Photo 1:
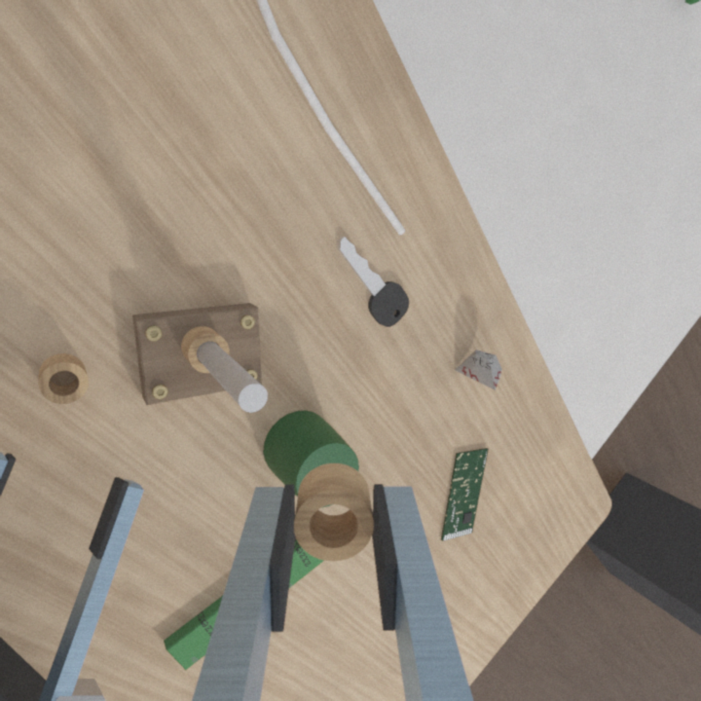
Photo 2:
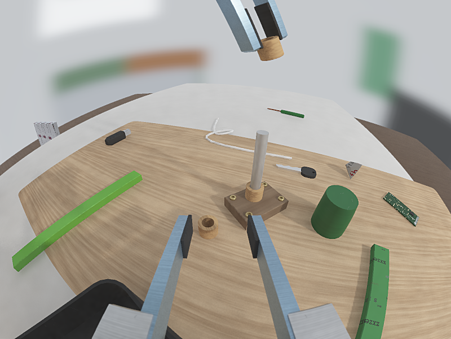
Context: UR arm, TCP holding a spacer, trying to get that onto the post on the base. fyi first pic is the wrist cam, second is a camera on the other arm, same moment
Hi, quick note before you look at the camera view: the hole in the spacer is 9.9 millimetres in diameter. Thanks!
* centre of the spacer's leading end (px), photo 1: (334, 495)
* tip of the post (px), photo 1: (253, 398)
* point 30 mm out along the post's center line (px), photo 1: (292, 437)
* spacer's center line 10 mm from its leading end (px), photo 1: (333, 520)
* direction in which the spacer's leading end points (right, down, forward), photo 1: [-0.03, -0.24, 0.97]
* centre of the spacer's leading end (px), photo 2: (272, 56)
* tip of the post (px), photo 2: (262, 132)
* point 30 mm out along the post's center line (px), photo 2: (267, 92)
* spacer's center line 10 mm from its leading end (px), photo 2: (267, 42)
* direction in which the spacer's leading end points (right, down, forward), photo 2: [0.41, 0.64, 0.65]
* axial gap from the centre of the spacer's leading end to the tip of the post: 54.8 mm
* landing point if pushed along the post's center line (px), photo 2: (264, 133)
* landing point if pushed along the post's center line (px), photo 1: (251, 407)

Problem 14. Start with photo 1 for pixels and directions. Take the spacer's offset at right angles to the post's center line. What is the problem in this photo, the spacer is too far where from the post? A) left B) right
A

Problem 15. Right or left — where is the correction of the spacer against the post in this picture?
Right

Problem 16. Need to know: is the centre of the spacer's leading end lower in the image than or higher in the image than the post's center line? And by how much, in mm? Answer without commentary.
lower, 3.0 mm

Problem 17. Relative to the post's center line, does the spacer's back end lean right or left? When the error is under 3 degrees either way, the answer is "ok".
left

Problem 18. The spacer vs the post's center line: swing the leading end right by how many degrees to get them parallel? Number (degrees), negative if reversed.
-28

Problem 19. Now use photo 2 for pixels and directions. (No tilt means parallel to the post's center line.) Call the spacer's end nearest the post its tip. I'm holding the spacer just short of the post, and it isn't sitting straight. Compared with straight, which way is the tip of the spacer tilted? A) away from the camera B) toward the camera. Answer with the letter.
A

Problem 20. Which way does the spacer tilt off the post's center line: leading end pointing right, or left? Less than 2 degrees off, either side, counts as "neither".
right

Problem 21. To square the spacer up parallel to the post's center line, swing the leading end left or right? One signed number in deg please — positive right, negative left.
-22
